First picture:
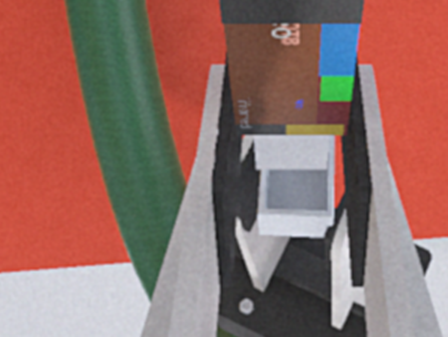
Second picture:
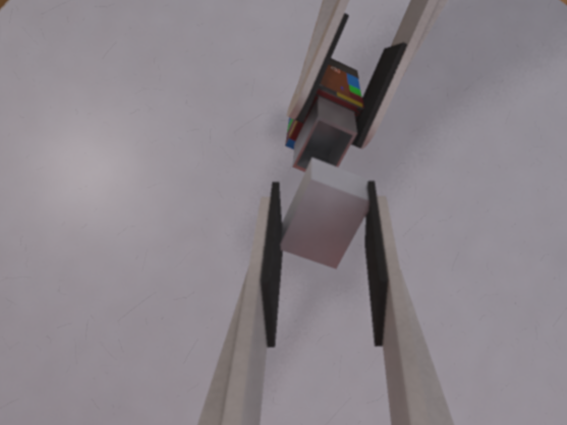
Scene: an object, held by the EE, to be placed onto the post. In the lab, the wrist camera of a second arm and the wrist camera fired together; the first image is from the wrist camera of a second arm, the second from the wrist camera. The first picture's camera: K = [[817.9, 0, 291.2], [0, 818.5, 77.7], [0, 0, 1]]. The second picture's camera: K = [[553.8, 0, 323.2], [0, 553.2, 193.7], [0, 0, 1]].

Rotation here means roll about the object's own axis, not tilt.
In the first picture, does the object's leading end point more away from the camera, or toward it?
Toward
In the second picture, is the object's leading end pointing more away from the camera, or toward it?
Away
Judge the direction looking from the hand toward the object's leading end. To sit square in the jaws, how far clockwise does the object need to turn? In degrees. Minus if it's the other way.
-24
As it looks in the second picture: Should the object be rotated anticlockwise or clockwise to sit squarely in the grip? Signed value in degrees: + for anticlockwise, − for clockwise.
24
